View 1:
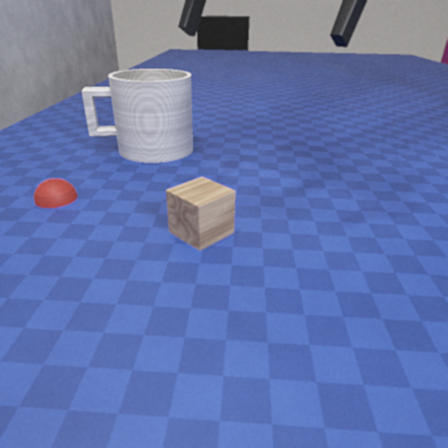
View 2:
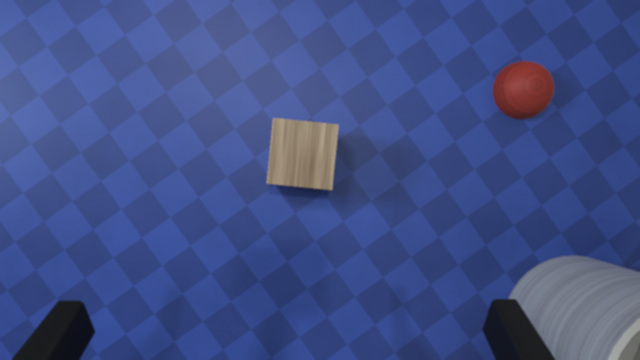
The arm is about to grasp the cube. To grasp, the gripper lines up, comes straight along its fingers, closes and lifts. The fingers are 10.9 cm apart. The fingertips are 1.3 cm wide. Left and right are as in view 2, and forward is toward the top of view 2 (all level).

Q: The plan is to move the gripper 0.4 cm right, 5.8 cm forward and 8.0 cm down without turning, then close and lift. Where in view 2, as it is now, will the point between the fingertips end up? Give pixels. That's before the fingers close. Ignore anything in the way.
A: (308, 135)

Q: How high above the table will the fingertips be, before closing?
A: 4.4 cm

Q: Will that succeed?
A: No.
